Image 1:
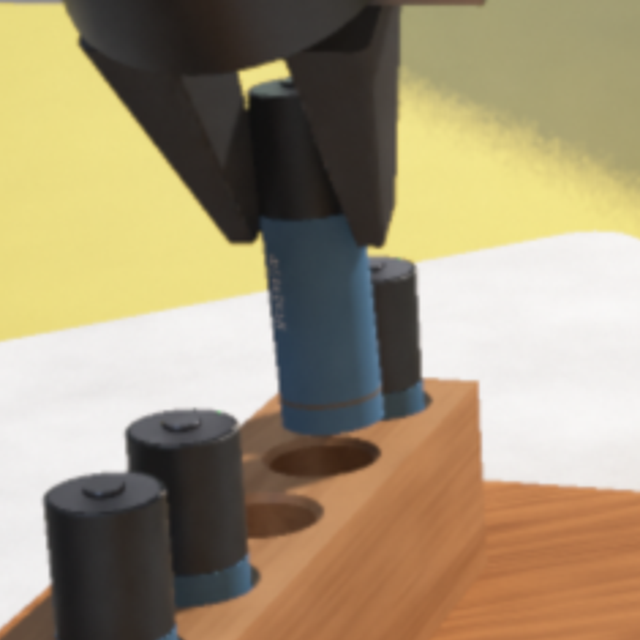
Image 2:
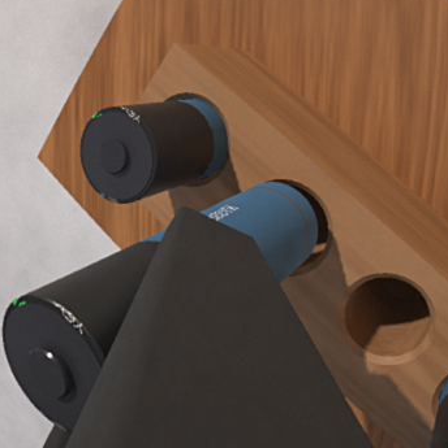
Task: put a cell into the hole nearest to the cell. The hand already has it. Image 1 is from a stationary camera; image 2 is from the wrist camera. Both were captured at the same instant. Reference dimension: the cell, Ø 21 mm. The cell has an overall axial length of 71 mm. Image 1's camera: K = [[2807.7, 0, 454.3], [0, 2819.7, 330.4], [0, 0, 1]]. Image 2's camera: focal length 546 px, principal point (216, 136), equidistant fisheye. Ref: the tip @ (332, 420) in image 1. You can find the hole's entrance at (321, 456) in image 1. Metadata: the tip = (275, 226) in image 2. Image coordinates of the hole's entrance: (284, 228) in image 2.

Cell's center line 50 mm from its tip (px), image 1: (308, 183)
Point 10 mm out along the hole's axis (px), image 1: (318, 410)
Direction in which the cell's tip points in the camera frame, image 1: [0.09, 0.96, 0.28]
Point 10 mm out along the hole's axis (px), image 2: (268, 240)
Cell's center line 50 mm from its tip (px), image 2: (144, 313)
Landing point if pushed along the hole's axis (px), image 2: (286, 218)
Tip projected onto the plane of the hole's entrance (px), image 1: (335, 454)
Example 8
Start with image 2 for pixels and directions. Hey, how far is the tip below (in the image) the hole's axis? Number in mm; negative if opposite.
-2.8
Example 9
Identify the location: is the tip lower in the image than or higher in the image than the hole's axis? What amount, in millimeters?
Higher, 2.8 mm
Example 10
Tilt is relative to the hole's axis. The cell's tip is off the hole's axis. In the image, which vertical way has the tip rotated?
Up
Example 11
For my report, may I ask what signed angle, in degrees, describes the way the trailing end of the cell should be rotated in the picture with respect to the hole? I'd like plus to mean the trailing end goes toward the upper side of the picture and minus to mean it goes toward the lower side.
+2°
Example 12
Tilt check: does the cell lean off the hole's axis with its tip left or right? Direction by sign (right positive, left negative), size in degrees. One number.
2
